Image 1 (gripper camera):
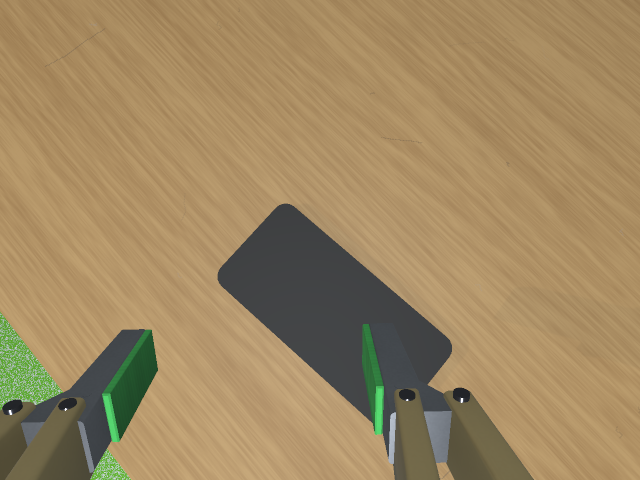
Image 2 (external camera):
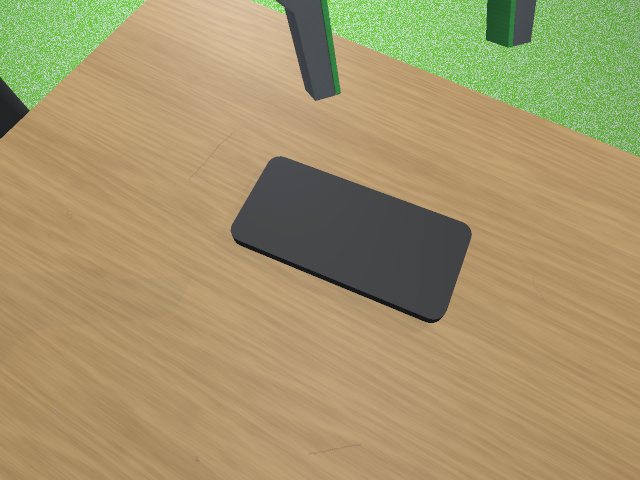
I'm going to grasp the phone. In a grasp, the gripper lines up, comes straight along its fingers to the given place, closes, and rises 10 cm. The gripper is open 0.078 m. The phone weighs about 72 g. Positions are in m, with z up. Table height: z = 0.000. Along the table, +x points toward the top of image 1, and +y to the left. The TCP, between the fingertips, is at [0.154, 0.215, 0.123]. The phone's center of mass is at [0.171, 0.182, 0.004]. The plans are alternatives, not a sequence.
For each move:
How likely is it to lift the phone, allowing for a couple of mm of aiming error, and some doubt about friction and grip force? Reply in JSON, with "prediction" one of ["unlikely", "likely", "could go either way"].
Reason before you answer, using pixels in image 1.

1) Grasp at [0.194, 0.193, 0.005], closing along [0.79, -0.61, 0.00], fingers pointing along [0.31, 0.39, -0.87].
Open fingertips: [278, 323] and [352, 229]
Their height above the table: 0.005 m
Way in: a finger hits the phone at [286, 344].
Answer: {"prediction": "unlikely"}

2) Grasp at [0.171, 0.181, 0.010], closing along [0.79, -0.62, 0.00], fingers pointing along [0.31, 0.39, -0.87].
Open fingertips: [296, 361] and [372, 263]
Their height above the table: 0.010 m
Way in: clear.
The fingers overlap it by 0.004 m from their tips.
Width at the pads: 0.070 m
Once gripped, the pads press on it about 5° from head-on.
Weight: about 72 g
Center of mass: [332, 311]
The pads can hold that.
Answer: {"prediction": "likely"}
